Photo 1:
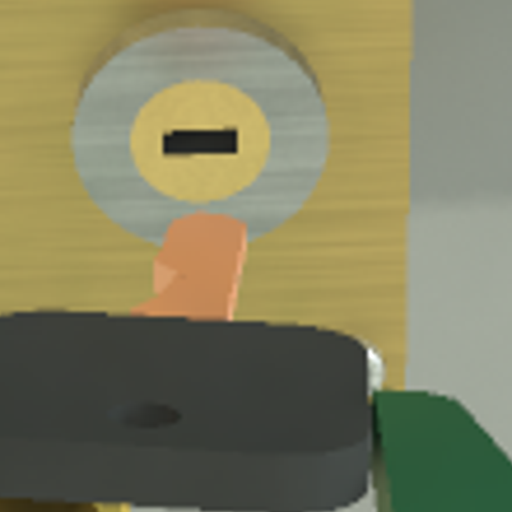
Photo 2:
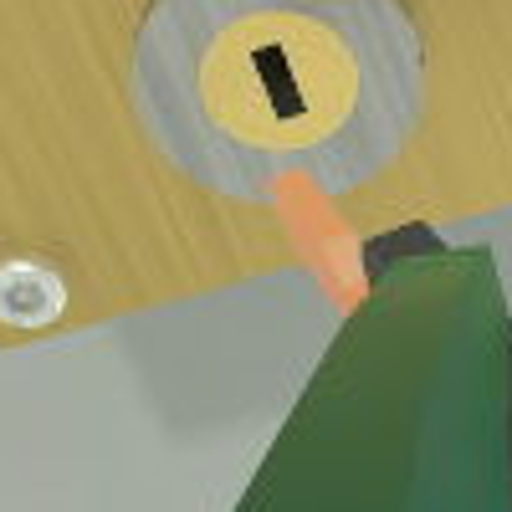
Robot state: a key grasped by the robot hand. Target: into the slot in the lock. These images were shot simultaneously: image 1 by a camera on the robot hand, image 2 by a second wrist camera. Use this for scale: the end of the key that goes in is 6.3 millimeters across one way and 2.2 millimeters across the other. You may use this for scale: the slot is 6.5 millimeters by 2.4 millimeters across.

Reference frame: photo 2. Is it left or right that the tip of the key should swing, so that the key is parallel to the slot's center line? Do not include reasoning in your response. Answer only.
Right
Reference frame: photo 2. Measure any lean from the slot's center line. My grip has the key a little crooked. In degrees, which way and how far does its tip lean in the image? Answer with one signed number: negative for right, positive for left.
15.5°
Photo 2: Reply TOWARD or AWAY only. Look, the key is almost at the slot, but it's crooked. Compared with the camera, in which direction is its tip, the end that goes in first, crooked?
AWAY
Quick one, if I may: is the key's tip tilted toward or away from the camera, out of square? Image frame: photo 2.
Away
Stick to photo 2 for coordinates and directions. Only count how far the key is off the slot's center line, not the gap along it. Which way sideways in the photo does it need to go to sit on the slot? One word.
left
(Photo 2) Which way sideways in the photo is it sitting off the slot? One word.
right
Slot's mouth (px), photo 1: [200, 142]
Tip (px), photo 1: [209, 226]
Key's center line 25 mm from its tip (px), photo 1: [183, 309]
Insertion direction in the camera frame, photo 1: [0.01, -0.46, 0.89]
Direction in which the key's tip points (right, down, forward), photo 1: [0.12, -0.15, 0.98]
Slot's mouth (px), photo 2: [279, 82]
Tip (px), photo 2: [285, 188]
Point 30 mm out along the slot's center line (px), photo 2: [264, 306]
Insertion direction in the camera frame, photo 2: [-0.05, -0.52, 0.85]
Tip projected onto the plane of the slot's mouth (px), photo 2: [291, 81]
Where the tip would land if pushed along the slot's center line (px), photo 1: [203, 132]
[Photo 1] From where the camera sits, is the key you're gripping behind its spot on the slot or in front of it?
In front
